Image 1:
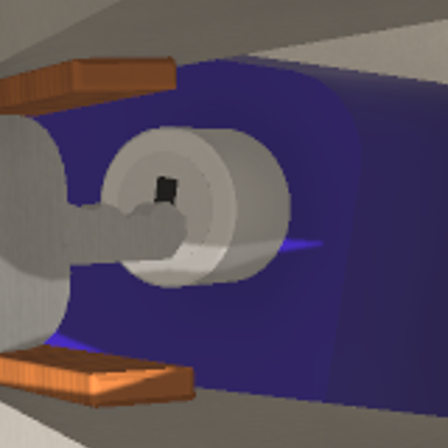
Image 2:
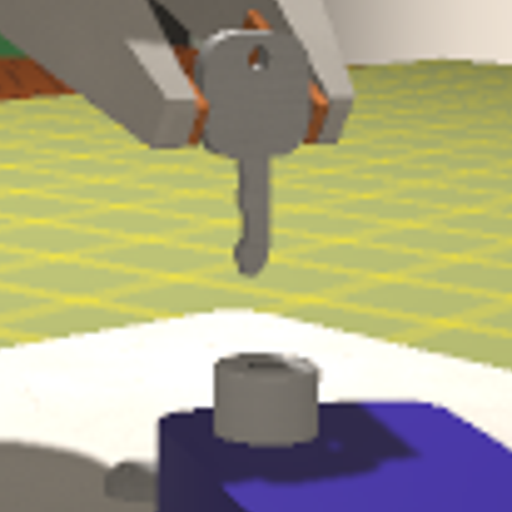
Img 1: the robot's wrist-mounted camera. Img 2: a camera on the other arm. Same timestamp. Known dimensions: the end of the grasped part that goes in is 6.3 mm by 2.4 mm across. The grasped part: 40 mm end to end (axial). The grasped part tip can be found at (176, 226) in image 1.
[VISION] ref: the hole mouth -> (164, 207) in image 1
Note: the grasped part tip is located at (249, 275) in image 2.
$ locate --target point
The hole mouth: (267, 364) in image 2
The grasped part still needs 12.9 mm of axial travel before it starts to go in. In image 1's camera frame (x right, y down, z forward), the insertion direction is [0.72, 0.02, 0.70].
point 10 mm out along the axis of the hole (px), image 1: (110, 208)
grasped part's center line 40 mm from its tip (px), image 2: (254, 32)
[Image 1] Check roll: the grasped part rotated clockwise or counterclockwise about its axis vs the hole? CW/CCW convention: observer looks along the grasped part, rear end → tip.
counterclockwise
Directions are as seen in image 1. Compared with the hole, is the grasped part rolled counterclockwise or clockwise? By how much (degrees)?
counterclockwise, 13 degrees
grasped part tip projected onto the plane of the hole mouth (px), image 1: (245, 223)
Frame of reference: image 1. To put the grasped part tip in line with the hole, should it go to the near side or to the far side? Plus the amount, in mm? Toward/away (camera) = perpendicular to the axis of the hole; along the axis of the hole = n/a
far side, 9.9 mm
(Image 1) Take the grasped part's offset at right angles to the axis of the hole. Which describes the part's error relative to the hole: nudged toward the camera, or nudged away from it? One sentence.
It's nudged toward the camera.
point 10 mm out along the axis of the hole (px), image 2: (269, 304)
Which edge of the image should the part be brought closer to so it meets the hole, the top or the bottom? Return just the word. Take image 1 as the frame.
top
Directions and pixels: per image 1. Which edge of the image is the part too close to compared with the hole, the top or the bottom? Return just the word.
bottom
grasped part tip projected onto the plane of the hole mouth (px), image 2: (247, 350)
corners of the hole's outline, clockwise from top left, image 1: (158, 175), (178, 179), (170, 239), (149, 234)
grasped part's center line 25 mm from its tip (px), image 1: (17, 231)
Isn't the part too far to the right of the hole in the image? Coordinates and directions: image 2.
No
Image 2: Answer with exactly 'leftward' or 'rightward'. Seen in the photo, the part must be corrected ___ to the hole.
rightward
